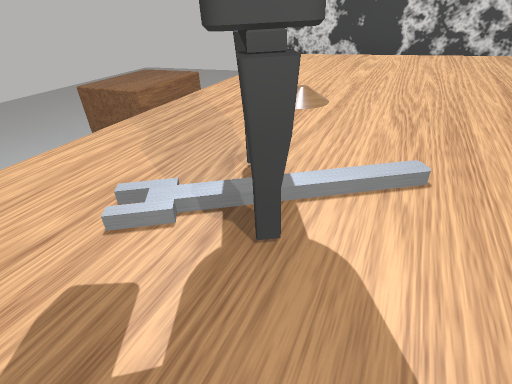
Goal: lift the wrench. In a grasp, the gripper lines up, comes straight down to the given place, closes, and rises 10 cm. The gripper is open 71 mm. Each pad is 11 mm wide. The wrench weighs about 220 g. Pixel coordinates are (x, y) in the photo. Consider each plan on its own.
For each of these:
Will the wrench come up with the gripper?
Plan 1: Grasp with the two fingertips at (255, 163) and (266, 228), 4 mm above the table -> Yes
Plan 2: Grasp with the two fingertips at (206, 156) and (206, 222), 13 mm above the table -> No
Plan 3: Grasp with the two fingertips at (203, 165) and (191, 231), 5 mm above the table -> Yes
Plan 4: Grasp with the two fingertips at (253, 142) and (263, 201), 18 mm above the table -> No
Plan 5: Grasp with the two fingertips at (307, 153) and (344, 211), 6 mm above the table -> Yes
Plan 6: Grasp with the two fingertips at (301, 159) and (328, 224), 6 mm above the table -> Yes
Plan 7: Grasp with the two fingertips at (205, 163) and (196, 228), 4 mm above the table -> Yes
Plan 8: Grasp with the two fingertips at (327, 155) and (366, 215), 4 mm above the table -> Yes
